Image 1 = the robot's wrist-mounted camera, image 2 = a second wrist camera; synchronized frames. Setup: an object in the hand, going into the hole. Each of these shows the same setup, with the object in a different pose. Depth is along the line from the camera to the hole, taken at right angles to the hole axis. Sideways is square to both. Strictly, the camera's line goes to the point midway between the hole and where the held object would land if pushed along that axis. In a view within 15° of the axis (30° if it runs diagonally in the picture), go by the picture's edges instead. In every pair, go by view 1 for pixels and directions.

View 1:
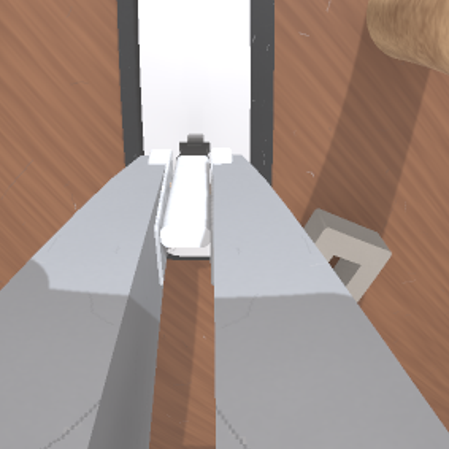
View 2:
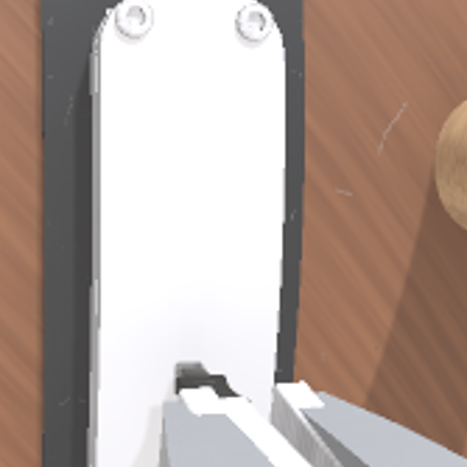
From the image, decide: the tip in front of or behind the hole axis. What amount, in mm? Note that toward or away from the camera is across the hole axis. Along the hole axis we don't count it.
0 mm
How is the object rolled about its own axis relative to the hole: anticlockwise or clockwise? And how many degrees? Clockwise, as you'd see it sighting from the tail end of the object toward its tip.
0°
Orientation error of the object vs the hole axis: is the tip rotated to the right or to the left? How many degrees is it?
0°
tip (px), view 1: [195, 140]
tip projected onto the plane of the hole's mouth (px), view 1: [195, 138]
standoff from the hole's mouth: 2 mm

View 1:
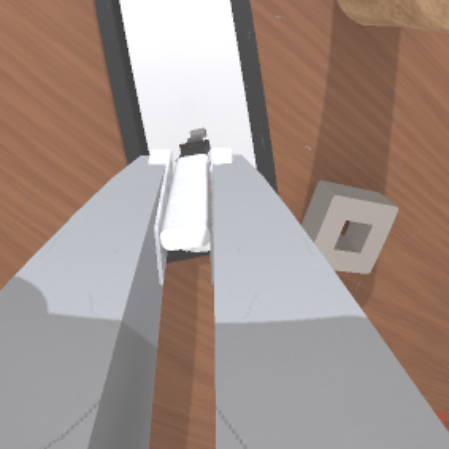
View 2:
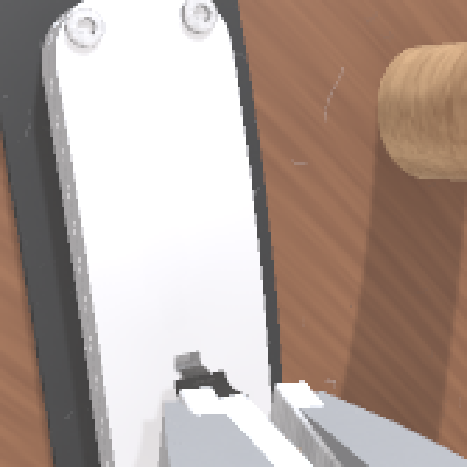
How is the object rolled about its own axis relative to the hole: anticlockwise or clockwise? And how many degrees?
1° anticlockwise
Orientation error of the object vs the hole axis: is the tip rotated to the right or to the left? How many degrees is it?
8° right
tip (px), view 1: [195, 140]
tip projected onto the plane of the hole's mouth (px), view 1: [193, 135]
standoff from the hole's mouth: 5 mm

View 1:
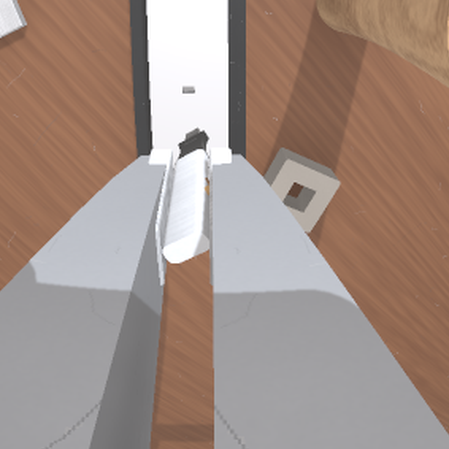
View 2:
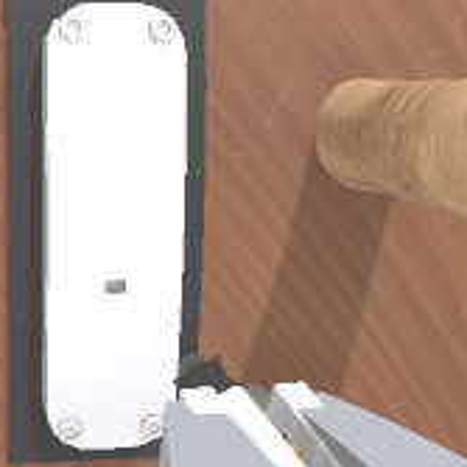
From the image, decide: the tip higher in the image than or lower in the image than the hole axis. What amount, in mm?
0 mm
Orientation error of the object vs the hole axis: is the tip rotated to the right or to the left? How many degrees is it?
1° right
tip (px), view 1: [193, 133]
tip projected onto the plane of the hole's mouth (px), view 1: [194, 90]
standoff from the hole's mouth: 52 mm

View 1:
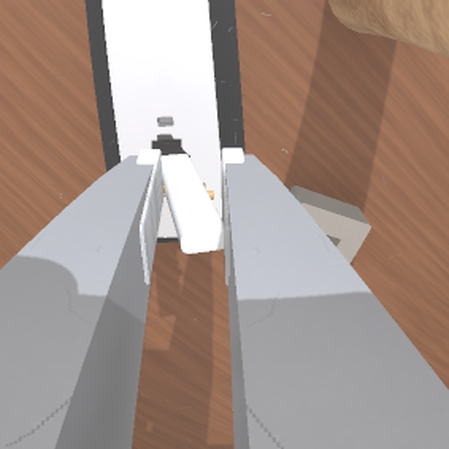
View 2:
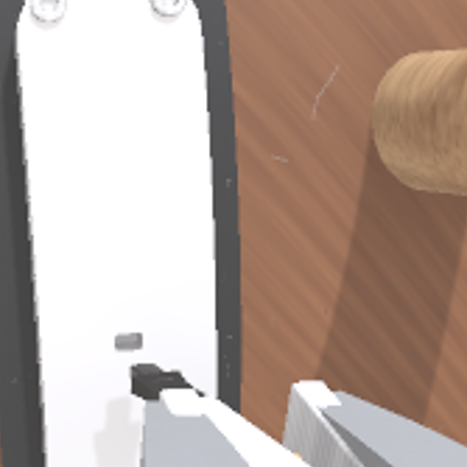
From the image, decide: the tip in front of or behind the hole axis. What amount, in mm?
2 mm behind
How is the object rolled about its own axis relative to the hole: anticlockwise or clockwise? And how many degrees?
4° clockwise
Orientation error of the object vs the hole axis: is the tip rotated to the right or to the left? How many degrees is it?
13° left
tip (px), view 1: [164, 137]
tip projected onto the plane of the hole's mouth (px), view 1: [167, 128]
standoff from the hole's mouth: 9 mm

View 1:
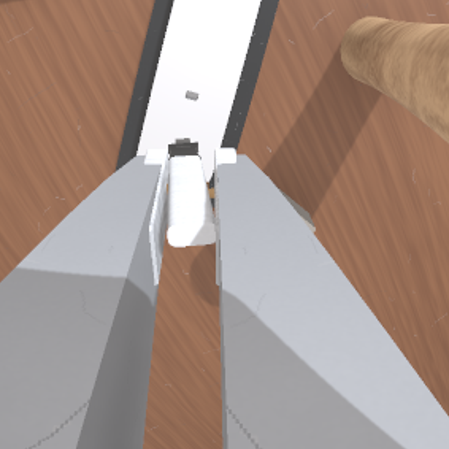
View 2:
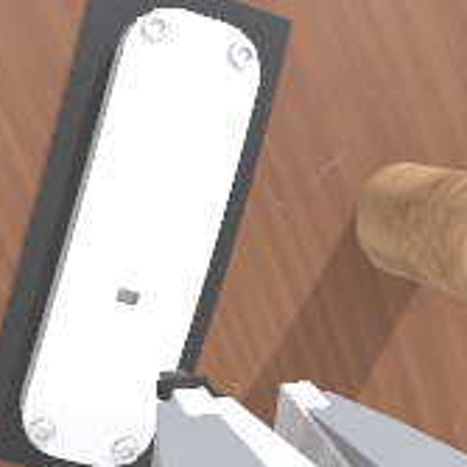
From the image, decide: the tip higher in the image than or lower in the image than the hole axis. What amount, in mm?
4 mm lower
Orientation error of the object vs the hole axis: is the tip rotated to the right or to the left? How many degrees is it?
5° left
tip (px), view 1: [182, 142]
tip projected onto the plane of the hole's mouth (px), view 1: [189, 105]
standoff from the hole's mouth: 45 mm
